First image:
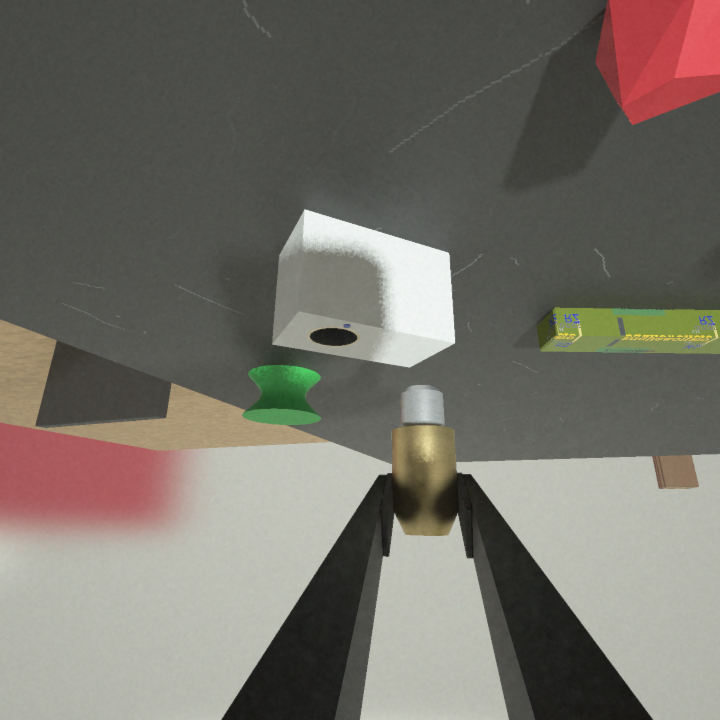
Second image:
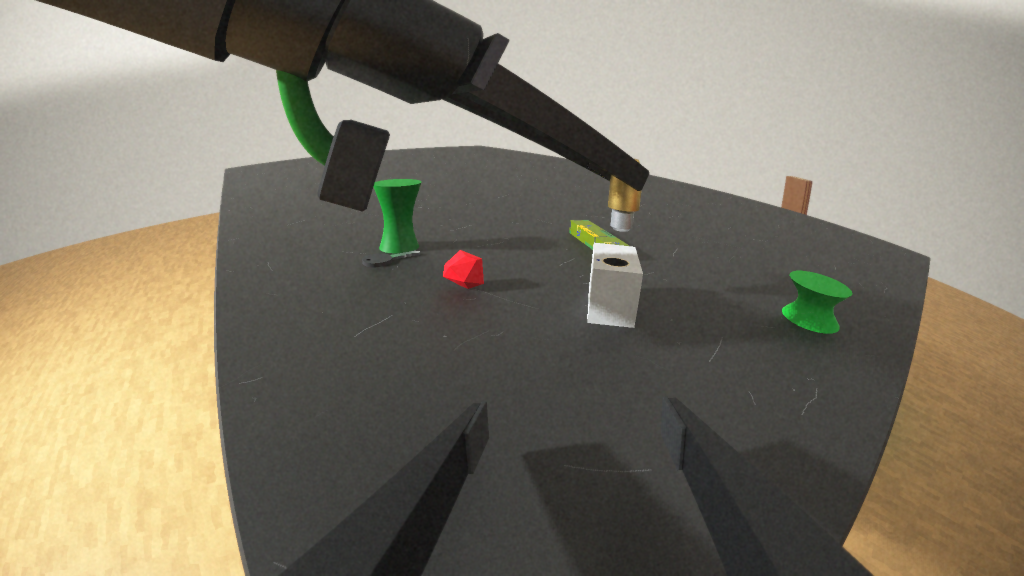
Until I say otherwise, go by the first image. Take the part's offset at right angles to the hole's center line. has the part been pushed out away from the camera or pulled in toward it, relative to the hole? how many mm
pushed out away from the camera, 19 mm
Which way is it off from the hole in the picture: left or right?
Right
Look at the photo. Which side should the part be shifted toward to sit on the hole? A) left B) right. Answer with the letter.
A
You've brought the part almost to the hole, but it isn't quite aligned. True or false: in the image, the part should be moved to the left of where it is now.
True
